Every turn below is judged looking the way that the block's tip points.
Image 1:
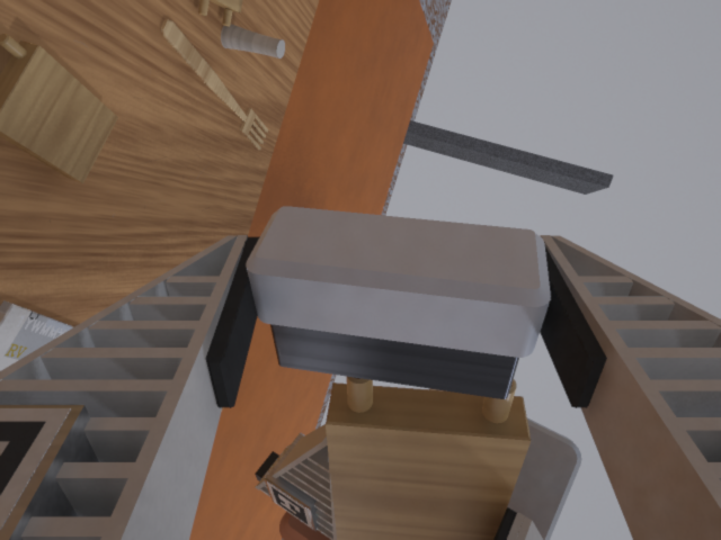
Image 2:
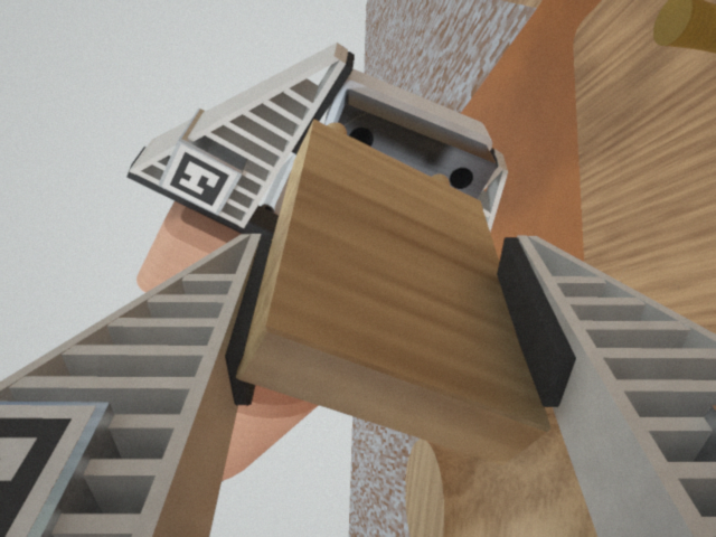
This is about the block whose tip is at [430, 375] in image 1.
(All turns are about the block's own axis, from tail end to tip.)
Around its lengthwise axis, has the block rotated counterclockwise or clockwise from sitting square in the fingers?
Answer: Clockwise

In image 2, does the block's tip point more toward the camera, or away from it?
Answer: Away

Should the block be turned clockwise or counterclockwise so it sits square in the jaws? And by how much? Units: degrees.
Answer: 27° counterclockwise
